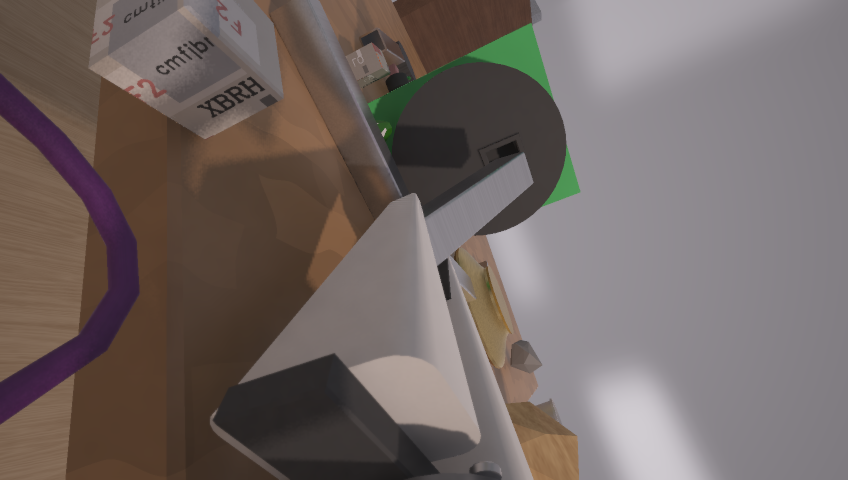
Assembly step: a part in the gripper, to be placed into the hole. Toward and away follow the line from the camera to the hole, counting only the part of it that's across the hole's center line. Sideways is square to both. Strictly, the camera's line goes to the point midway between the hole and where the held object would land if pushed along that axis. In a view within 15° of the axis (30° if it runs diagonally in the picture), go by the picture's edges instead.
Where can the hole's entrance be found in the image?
(505, 161)
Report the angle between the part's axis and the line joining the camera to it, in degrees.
30°
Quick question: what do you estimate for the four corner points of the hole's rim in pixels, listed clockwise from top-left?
(485, 153), (515, 140), (524, 168), (496, 180)
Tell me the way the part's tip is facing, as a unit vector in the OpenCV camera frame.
[0.59, -0.44, 0.68]
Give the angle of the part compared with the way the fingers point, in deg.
36°
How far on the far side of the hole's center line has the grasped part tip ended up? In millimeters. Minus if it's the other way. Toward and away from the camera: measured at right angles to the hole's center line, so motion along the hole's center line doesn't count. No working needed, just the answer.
-1.7
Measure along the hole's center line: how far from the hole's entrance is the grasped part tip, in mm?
33.7 mm
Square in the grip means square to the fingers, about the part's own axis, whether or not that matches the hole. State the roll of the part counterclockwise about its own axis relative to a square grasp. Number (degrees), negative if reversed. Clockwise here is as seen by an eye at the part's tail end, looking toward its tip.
7
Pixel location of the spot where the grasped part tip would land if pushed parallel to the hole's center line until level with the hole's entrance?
(505, 158)
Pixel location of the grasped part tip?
(513, 171)
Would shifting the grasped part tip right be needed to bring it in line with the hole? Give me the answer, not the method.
no
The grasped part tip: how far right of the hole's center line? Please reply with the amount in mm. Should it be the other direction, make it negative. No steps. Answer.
1.2
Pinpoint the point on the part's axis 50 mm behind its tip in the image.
(471, 202)
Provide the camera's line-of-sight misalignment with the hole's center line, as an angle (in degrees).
16°
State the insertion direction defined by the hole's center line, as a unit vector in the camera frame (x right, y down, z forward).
[0.06, -0.44, 0.90]
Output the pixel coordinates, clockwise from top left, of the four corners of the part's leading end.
(493, 159), (523, 151), (534, 183), (504, 190)
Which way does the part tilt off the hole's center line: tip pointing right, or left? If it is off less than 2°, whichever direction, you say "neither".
right
